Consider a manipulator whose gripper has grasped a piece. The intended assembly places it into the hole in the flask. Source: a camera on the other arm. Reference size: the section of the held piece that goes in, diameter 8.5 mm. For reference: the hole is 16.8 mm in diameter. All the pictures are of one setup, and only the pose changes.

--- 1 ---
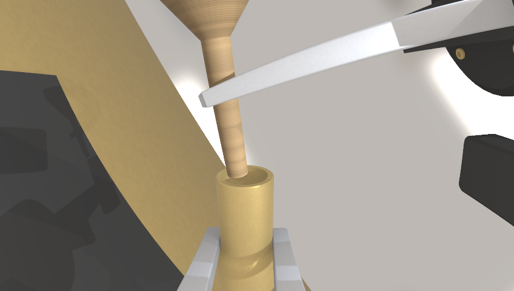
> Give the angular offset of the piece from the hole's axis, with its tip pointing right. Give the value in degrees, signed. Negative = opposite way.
7
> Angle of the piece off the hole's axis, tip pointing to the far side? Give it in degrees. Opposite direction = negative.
5
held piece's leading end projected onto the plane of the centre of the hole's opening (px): (238, 185)

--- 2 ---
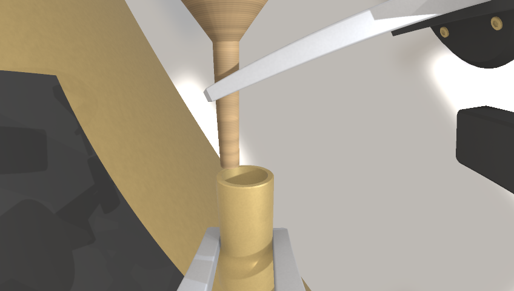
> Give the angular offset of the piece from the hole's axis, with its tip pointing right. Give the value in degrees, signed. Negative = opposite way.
0
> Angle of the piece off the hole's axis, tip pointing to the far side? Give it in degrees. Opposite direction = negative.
4
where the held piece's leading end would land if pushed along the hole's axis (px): (230, 174)

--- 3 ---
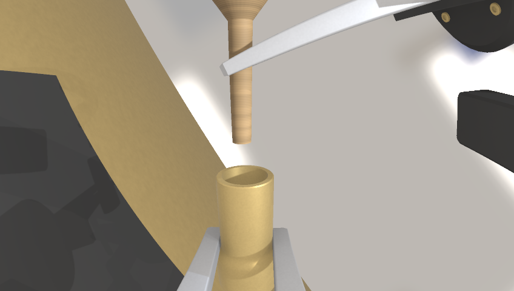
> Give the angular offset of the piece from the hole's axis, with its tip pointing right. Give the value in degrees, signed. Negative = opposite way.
0
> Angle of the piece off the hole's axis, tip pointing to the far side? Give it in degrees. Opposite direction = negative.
0
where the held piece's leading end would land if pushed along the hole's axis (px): (242, 171)

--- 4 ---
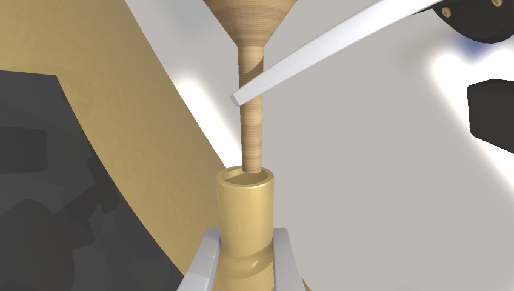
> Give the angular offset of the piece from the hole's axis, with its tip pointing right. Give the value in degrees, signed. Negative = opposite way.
0
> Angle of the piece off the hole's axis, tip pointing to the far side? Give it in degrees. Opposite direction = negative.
0
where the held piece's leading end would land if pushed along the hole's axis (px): (252, 174)

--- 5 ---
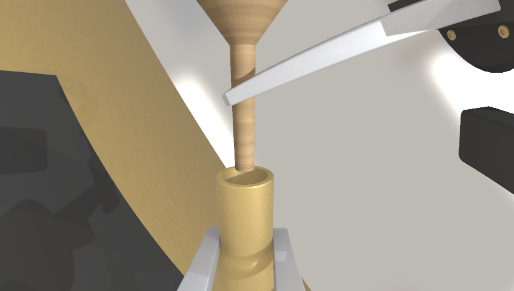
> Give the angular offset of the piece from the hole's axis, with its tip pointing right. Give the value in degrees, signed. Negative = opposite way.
0
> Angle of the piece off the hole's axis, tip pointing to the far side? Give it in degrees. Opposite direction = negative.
0
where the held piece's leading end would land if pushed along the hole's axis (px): (244, 175)

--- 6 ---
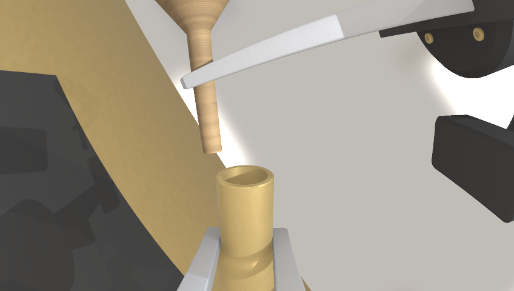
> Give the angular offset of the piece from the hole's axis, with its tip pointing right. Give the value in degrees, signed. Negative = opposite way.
6
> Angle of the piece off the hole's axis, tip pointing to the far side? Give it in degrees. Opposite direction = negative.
-8
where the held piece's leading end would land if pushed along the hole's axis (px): (214, 175)

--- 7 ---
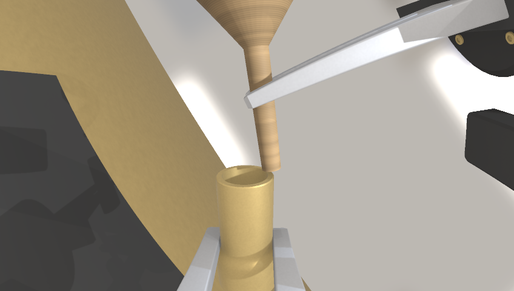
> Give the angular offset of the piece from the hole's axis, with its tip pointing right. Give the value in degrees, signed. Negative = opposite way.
7
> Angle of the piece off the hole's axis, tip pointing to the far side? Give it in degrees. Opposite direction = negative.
-2
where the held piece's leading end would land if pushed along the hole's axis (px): (271, 174)

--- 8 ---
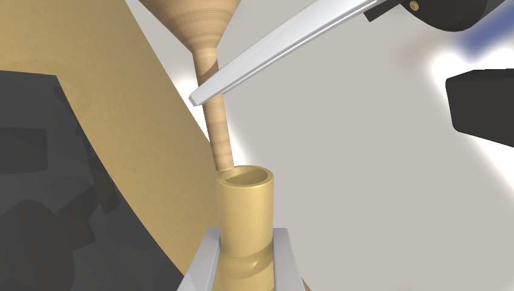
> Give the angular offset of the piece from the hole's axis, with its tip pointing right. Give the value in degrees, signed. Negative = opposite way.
9
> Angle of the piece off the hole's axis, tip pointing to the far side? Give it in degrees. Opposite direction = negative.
-7
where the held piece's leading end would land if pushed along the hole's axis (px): (225, 174)
